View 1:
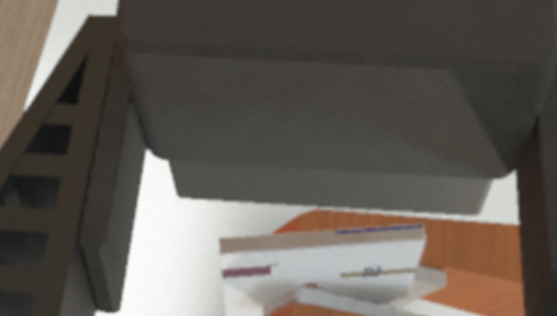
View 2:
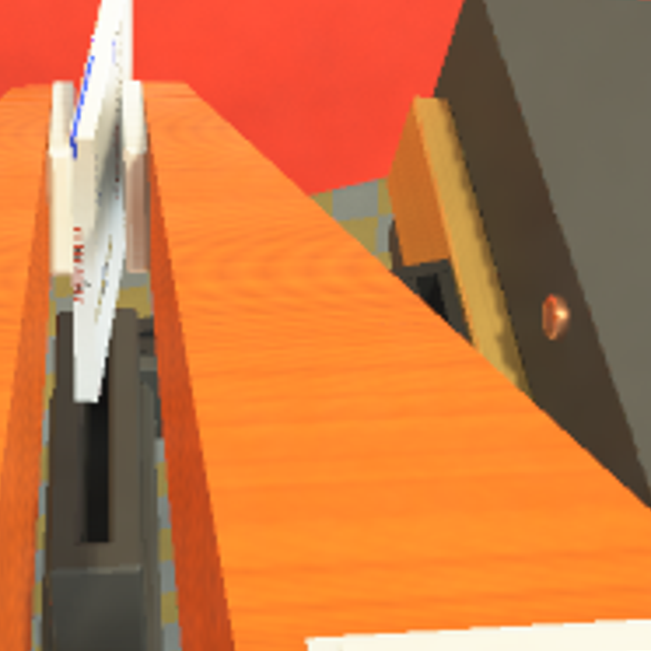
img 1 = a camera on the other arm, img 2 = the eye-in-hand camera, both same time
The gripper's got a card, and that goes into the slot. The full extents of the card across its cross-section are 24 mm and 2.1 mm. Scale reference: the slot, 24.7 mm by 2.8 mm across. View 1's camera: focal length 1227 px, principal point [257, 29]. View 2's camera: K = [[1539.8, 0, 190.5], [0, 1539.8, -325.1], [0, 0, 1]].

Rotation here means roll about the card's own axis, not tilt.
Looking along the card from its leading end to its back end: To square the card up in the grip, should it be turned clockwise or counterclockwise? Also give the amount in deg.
Clockwise, 9.3 deg

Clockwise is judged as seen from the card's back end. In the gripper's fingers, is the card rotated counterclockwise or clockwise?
Clockwise

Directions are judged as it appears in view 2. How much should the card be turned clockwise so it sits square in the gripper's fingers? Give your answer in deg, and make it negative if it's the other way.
-9.3

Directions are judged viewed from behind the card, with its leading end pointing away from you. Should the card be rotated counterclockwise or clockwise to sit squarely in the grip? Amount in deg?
Counterclockwise, 9.3 deg
